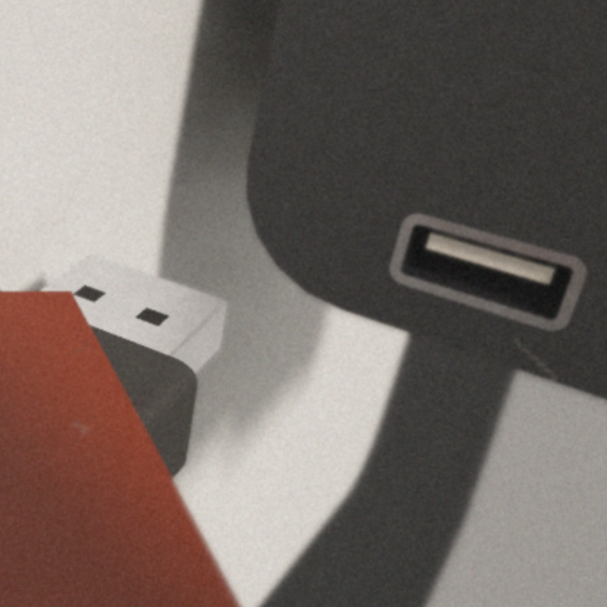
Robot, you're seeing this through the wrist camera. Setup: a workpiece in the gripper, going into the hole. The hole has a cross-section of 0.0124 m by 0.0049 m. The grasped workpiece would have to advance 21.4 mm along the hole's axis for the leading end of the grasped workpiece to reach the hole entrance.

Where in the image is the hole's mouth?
(482, 270)
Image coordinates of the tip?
(153, 299)
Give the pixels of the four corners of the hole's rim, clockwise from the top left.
(413, 222), (575, 268), (555, 321), (399, 273)
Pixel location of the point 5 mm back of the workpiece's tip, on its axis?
(122, 326)
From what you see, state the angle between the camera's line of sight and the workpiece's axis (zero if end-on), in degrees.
38.4
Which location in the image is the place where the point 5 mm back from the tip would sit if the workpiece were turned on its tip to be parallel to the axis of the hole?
(123, 322)
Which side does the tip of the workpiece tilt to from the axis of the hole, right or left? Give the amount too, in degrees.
0.7 degrees right
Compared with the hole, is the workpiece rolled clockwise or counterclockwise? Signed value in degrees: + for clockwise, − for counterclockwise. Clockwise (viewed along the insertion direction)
-0.9
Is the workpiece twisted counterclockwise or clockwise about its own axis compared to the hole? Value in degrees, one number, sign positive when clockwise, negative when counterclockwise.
-0.9
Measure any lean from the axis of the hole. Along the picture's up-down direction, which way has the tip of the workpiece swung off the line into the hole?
Upward
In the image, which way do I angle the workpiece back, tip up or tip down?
Tip down
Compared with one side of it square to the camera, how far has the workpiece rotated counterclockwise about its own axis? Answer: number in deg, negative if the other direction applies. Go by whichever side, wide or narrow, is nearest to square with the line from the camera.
+35.1
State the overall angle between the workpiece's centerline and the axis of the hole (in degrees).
4.6
